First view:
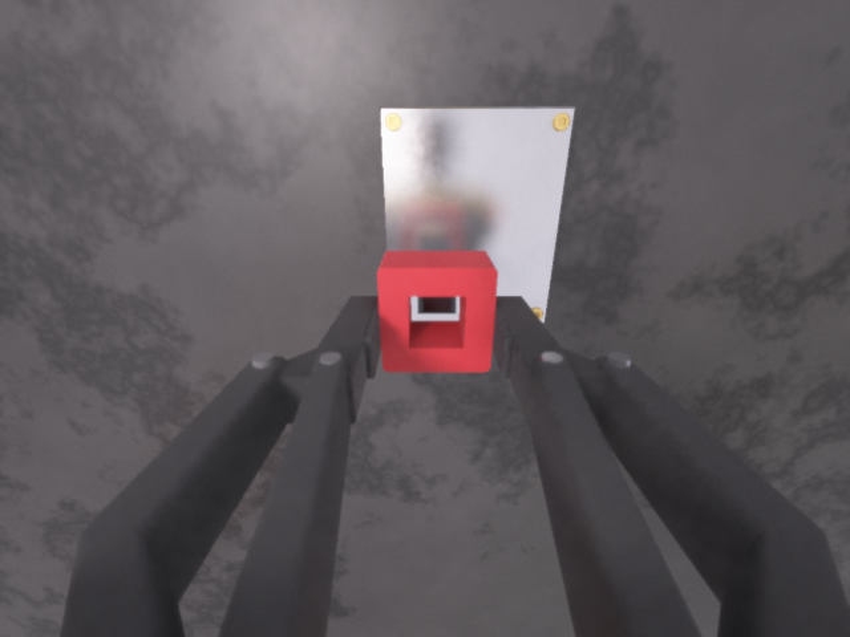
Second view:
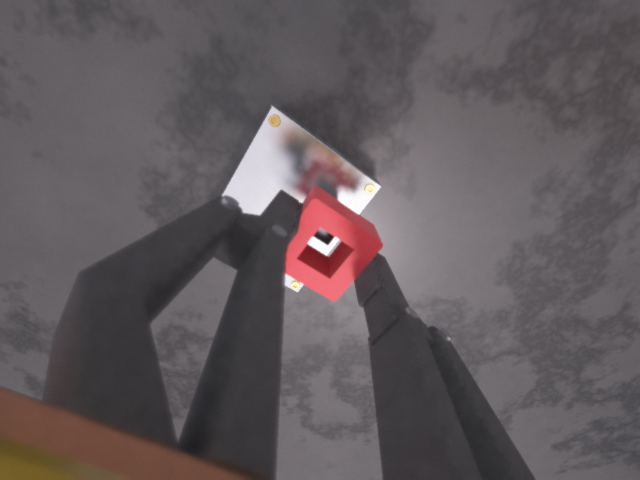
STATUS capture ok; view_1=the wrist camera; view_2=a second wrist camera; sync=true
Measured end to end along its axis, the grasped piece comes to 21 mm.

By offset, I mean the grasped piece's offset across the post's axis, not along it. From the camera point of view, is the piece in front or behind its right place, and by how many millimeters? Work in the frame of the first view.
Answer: In front, 1.0 mm
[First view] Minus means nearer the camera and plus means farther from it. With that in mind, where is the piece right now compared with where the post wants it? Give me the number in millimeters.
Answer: -1.0 mm
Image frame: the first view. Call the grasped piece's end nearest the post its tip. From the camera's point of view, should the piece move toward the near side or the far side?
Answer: Toward the far side.
